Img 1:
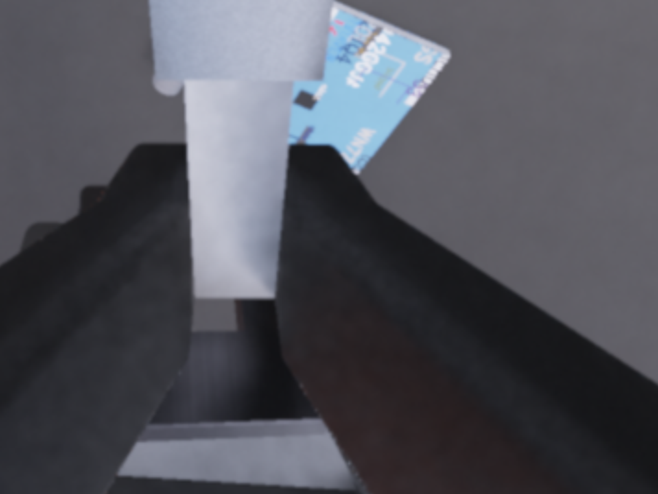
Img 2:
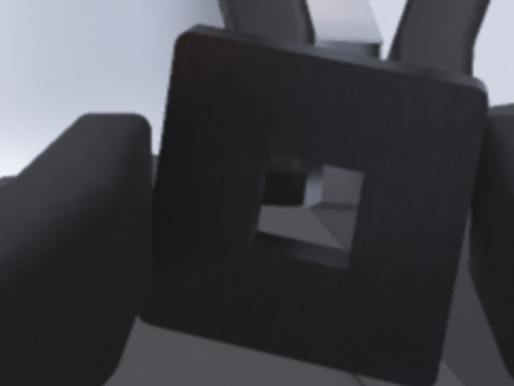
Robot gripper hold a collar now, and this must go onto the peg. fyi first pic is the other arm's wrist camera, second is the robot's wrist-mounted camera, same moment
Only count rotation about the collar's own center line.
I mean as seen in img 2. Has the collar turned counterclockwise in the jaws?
no

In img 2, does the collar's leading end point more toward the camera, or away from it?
away
